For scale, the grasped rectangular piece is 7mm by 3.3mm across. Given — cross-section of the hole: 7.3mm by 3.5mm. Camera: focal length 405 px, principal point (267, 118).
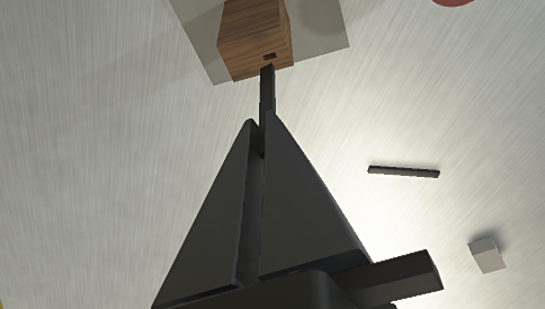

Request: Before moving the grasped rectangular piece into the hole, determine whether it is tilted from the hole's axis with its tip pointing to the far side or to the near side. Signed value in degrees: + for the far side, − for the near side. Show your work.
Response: If it were straight, the grasped rectangular piece would be seen about 33° from end-on
It's seen about 33° from end-on
Its tail end leans 33 - 33 = 0°
Answer: 0
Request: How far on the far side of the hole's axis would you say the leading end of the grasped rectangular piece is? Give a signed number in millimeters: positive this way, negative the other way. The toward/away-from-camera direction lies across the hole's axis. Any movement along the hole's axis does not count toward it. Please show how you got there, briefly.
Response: Tip at (267, 67), hole at (269, 56)
Gap along the axis ≈ 6.6 mm
Pushed straight in, it lands at (267, 60)
Its miss has a component of 4.0 px to the far side
Scale that way ≈ 1.64 px/mm
Offset = 4.0 / 1.64 = 2.4 mm
Answer: 2.4
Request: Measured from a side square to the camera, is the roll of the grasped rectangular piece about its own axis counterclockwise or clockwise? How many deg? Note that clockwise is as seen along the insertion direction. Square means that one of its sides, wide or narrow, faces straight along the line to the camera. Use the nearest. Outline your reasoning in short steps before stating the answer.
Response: Across its tip, its midline runs from (261, 70) to (273, 64)
Square to the camera, that would run from (260, 67) to (274, 67)
So it's rolled about 29° counterclockwise
Answer: Counterclockwise, 29°
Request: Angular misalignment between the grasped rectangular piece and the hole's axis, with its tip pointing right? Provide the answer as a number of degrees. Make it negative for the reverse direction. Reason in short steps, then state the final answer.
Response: Tip at (267, 67)
30 mm back along its center line: (267, 103)
If it were straight, that would be at (267, 103)
The difference has a component of 0.0 px left
At about 2.19 px/mm, that's 0.0 / 2.19 = 0.0 mm
Its tail end leans asin(0.0 / 30) = 0° that way
Answer: 0
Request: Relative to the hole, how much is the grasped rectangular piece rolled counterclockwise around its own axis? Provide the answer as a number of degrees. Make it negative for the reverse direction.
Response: 10
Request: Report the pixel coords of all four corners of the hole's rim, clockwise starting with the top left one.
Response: (261, 55), (275, 51), (277, 57), (263, 61)
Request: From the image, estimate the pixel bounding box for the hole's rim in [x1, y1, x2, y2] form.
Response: [261, 51, 277, 61]
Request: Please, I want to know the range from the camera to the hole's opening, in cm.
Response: 21.4 cm
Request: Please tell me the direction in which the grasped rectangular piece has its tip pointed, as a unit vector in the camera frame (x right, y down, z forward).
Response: [0.00, -0.65, 0.76]
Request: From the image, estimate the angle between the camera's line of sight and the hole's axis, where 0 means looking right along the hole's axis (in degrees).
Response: 32°
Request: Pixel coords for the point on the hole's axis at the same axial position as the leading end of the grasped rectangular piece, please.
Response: (269, 63)
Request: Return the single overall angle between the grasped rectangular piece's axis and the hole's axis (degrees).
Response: 0°
